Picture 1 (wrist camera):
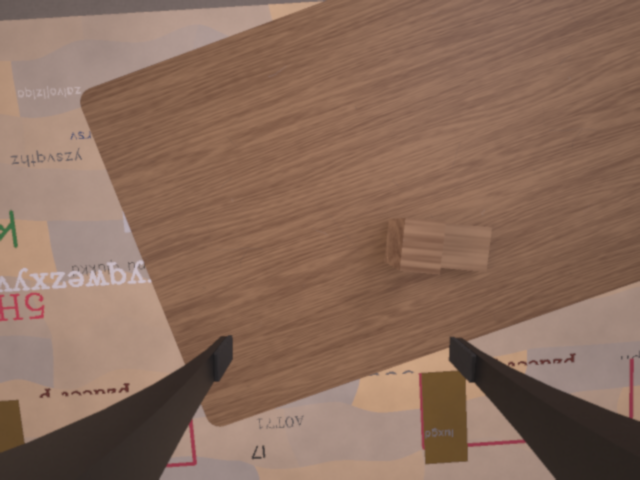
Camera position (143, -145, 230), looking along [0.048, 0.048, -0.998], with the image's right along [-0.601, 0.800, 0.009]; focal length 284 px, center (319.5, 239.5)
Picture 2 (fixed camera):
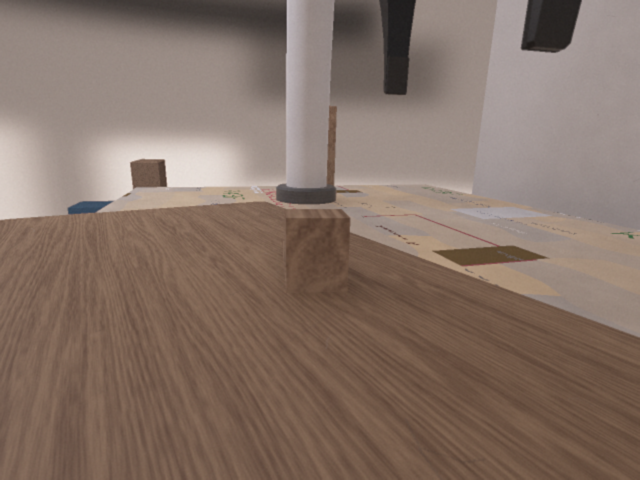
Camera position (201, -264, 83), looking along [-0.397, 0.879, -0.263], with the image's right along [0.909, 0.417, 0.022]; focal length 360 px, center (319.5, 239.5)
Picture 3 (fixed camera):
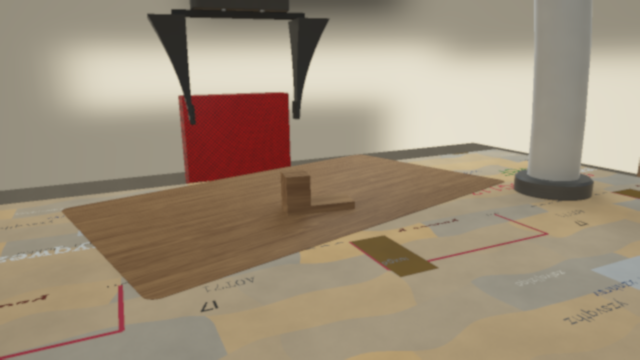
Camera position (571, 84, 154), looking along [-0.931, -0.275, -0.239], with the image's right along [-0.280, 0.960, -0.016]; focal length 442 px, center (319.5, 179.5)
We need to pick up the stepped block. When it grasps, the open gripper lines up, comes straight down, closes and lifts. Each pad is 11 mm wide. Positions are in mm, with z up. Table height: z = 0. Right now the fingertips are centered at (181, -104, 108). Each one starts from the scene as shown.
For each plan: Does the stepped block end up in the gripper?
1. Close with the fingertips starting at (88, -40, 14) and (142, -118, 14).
Yes
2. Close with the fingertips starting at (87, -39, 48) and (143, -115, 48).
No
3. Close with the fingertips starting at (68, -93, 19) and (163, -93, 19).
No
